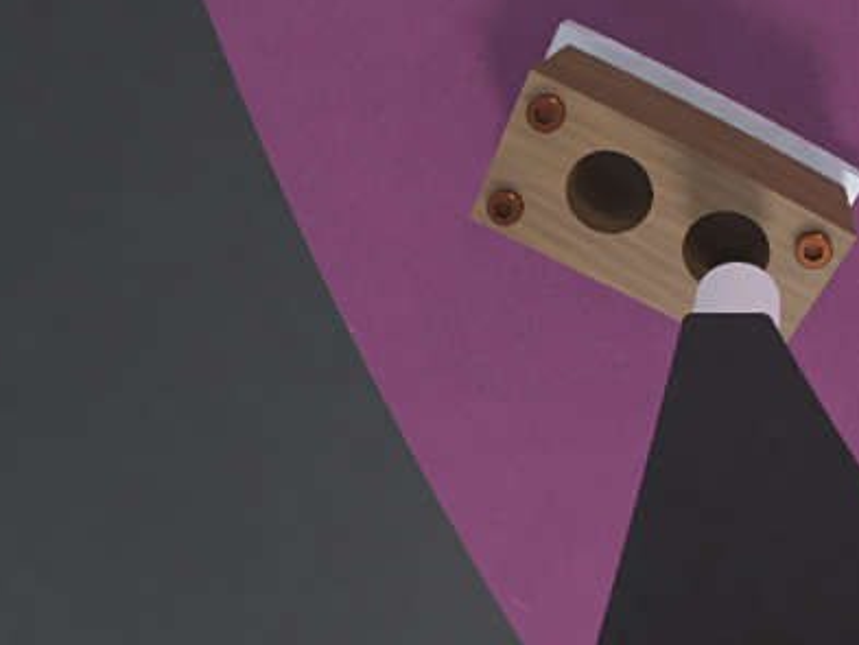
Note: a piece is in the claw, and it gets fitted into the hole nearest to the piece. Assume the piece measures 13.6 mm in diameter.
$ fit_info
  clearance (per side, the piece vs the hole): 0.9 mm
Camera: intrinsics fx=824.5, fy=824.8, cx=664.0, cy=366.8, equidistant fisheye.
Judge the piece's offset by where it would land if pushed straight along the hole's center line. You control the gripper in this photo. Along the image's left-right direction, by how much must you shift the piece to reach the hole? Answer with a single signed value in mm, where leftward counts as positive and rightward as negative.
+3 mm

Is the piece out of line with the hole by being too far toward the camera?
No
